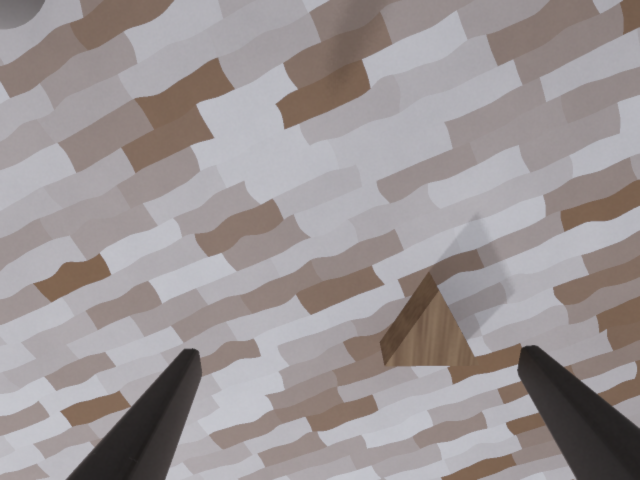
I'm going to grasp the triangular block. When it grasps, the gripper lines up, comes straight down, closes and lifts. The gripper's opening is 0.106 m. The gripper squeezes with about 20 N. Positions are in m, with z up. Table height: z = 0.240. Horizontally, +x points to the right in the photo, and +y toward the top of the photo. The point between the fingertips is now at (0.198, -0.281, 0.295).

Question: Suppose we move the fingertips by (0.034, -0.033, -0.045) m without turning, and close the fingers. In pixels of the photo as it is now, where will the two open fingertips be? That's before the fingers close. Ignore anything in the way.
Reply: (307, 360) and (539, 358)

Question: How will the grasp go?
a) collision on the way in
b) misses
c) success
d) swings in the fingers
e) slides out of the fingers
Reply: c

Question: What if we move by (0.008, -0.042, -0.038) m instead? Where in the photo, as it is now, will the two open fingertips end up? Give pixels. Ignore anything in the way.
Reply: (250, 386) and (485, 384)

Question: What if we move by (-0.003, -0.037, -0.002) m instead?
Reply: (205, 440) and (492, 439)

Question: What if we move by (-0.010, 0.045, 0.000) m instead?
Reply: (151, 236) and (511, 231)

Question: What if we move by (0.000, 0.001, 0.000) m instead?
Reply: (200, 359) and (519, 356)

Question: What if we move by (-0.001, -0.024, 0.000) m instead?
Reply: (204, 417) and (504, 415)
